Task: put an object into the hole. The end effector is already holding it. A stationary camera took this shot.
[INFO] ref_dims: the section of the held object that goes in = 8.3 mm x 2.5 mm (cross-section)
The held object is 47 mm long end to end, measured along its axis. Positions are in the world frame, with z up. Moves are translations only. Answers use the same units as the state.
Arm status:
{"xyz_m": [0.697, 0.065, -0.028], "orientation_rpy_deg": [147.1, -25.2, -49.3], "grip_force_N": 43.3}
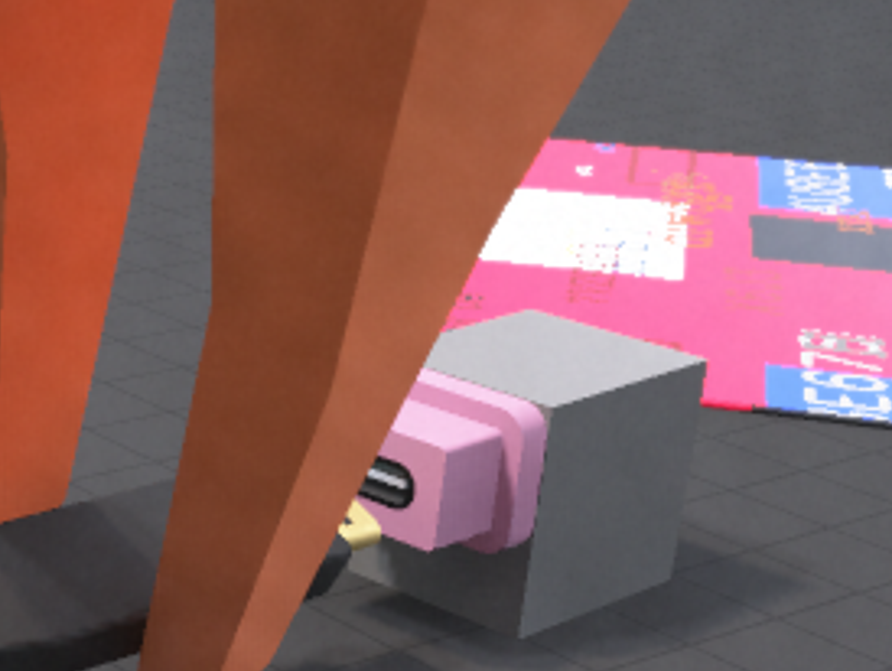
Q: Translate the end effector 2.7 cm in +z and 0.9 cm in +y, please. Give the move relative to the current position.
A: [0.000, 0.009, 0.027]

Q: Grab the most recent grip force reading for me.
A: 43.3 N
